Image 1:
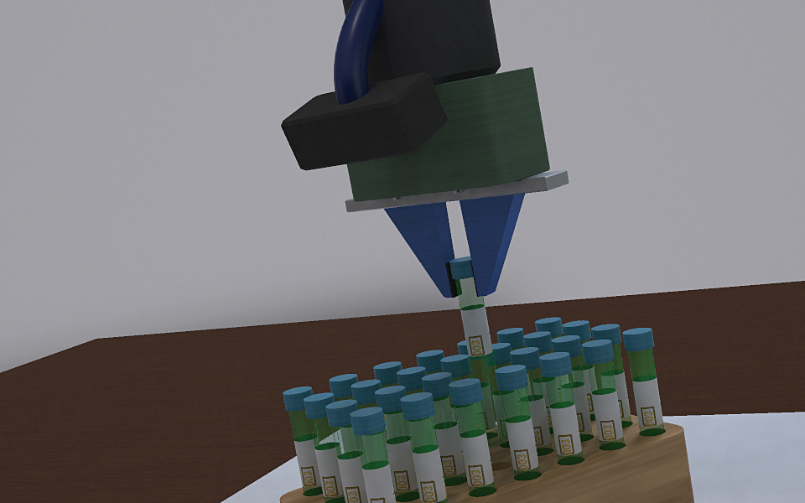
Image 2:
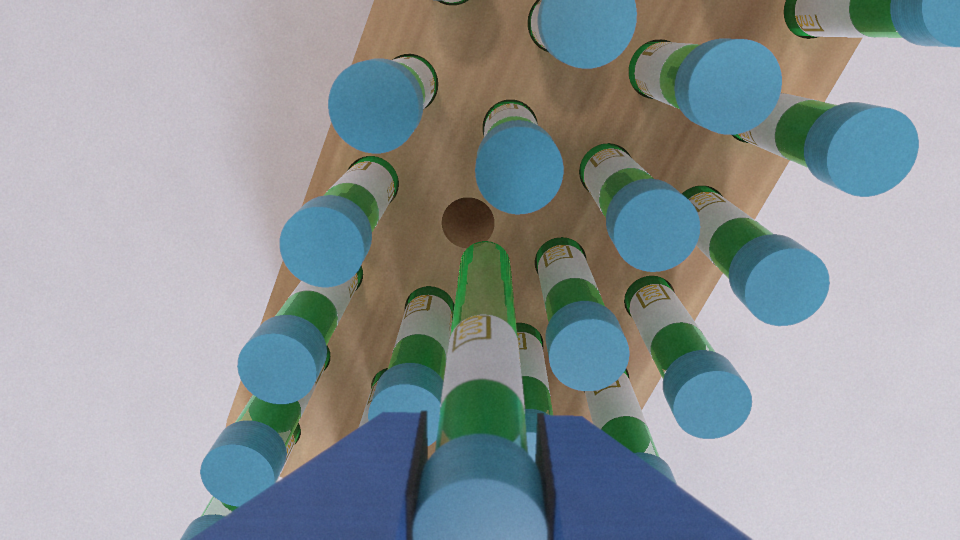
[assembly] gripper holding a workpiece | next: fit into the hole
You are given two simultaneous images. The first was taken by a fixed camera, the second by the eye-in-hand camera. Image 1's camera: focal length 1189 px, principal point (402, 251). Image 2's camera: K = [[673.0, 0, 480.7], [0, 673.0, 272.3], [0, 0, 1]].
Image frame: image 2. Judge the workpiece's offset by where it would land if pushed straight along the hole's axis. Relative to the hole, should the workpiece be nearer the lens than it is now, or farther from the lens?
Nearer

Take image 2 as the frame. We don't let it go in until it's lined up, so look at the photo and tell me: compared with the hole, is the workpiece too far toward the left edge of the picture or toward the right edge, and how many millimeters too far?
Toward the right edge, 4.5 mm

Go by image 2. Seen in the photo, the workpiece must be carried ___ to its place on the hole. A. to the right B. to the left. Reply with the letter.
B
